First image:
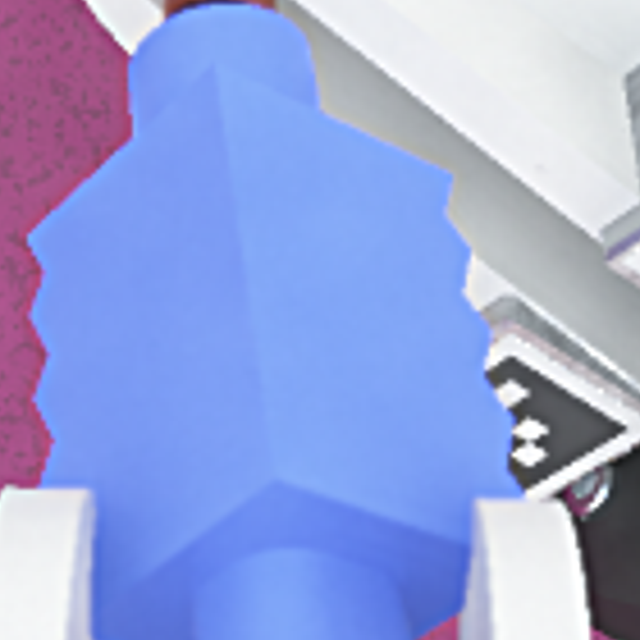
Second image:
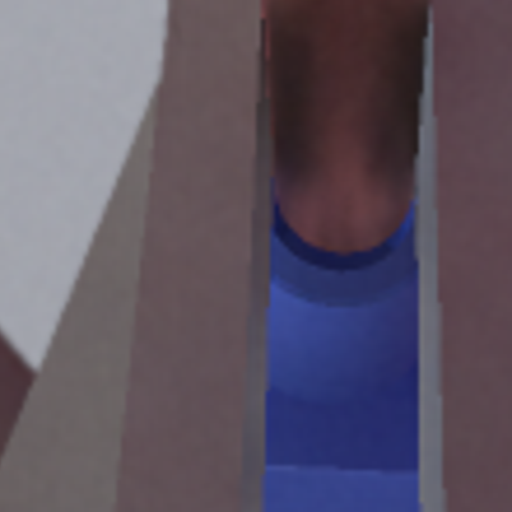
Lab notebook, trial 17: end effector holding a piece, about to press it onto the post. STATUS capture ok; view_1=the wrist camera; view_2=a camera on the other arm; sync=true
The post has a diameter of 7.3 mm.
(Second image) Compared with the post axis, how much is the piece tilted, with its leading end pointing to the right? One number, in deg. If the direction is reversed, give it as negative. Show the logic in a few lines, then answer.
Leading end at (340, 197)
30 mm back along its center line: (318, 448)
If it were straight, that would be at (339, 371)
The difference has a component of 19.9 px to the left
At about 16.02 px/mm, that's 19.9 / 16.02 = 1.2 mm
Its back end leans asin(1.2 / 30) = 2° that way, so its leading end points to the right
=> 2
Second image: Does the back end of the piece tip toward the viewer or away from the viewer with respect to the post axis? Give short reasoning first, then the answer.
Leading end at (340, 197)
30 mm back along its center line: (318, 448)
If it were straight, that would be at (339, 371)
The difference has a component of 79.0 px toward the viewer
At about 17.44 px/mm, that's 79.0 / 17.44 = 4.5 mm
Its back end leans asin(4.5 / 30) = 9° that way, so its leading end points away from the viewer
=> Toward
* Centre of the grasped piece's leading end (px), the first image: (219, 65)
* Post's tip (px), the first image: (218, 39)
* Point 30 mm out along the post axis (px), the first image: (197, 436)
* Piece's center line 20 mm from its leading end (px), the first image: (258, 333)
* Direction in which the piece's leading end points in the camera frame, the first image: [-0.11, -0.69, 0.71]
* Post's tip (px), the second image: (344, 179)
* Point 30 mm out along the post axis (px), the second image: (343, 359)
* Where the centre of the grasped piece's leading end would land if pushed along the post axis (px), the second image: (340, 179)
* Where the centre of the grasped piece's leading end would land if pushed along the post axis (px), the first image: (220, 37)
